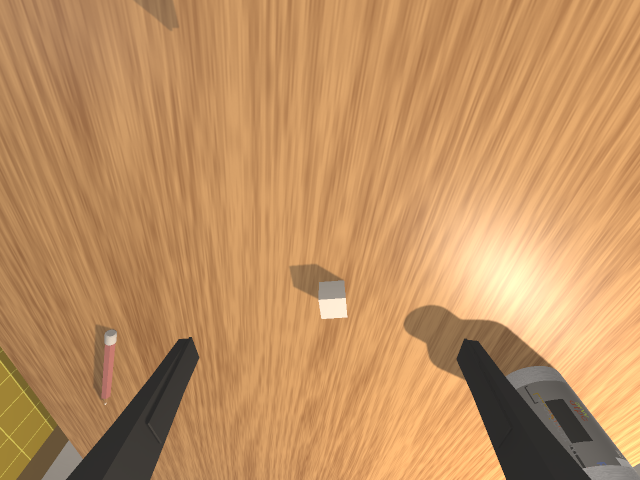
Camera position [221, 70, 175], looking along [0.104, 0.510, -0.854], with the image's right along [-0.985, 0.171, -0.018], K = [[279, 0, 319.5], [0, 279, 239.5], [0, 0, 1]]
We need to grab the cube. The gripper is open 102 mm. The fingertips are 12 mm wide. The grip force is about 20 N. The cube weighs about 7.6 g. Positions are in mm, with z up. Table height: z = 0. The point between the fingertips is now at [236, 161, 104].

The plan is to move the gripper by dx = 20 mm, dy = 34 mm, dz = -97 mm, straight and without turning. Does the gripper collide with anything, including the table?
No

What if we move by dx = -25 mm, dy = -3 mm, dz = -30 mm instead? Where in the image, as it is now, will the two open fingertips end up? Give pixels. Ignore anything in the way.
[269, 283] and [489, 283]

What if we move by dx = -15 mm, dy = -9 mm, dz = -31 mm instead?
[246, 274] and [468, 274]

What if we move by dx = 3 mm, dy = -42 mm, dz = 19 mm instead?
[90, 304] and [492, 305]

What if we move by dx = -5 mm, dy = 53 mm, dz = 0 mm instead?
[248, 416] and [460, 418]

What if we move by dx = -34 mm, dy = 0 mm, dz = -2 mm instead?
[281, 335] and [553, 336]

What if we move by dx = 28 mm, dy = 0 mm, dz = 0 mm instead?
[130, 353] and [386, 355]

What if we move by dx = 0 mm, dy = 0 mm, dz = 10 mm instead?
[184, 371] and [471, 373]
